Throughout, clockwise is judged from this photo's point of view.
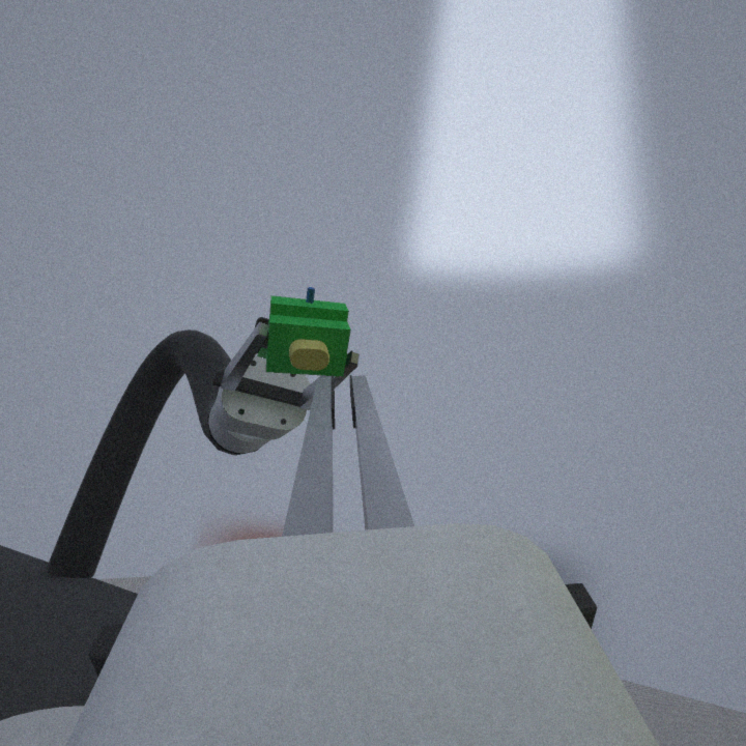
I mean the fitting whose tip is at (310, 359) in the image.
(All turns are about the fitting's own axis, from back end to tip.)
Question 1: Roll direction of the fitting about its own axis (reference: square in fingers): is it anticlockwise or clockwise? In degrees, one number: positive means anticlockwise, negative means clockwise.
14
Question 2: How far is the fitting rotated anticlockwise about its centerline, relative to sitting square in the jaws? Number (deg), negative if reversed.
14
